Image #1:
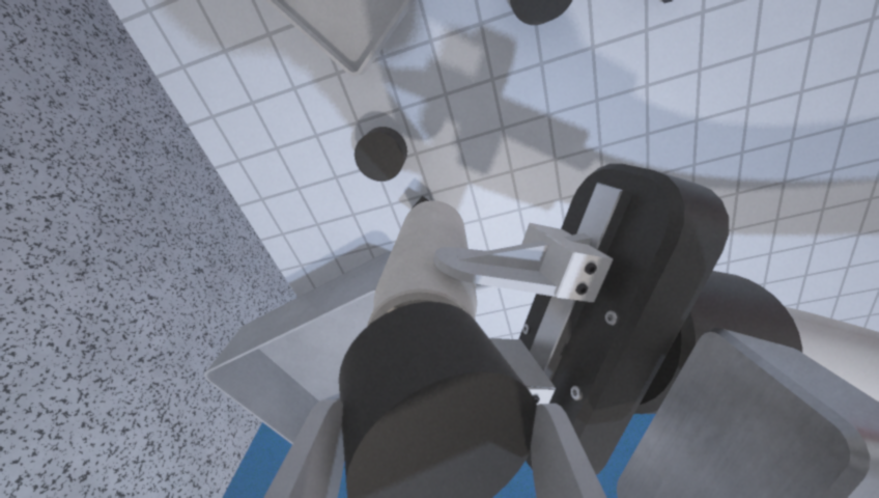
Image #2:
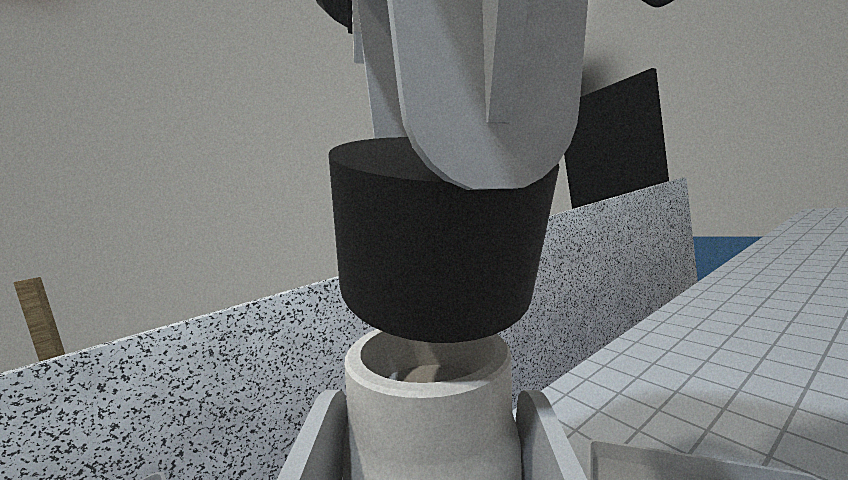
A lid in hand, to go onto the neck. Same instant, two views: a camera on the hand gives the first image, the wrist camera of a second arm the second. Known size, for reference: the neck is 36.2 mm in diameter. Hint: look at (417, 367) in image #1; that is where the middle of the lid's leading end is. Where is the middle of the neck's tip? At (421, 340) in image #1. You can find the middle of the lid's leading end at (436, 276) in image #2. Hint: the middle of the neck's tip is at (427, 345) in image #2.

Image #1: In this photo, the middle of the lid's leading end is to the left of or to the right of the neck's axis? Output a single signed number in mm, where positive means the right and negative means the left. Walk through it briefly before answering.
Leading end at (417, 367), neck at (421, 340)
Gap along the axis ≈ 15.5 mm
Pushed straight on, it lands at (421, 333)
Its miss has a component of 1.4 px to the left
Scale that way ≈ 3.13 px/mm
Offset = 1.4 / 3.13 = 0.4 mm
So: -0.4
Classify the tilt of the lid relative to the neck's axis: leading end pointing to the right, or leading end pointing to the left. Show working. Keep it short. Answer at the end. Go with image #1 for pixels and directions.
Leading end at (417, 367)
20 mm back along its center line: (440, 427)
If it were straight, that would be at (409, 432)
The difference has a component of 30.6 px to the right
At about 4.54 px/mm, that's 30.6 / 4.54 = 6.7 mm
Its rear end leans asin(6.7 / 20) = 20° that way, so its leading end points to the left
So: Left
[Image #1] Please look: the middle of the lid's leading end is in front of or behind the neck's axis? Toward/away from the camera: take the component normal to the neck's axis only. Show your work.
Image #1: leading end at (417, 367), neck at (421, 340)
Image #2: leading end at (436, 276), neck at (427, 345)
Let g be the gap along the axis, d the offset away from image #1's camera, and s the offset to the right in image #1
s ≈ -0.4 mm
In image #1 it looks 7.4 mm out along the axis: 0.6 g + 0.8 d = 7.4
In image #2 it looks 14.4 mm out along the axis: 0.91 g - 0.05 d - 0.41 s = 14.4
Solving: g = 15.5 mm, d = -2.4 mm
So: In front
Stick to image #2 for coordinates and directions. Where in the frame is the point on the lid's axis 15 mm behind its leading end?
(439, 213)
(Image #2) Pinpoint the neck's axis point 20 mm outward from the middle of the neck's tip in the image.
(424, 257)
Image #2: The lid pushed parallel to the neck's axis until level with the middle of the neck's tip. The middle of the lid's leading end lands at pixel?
(438, 344)
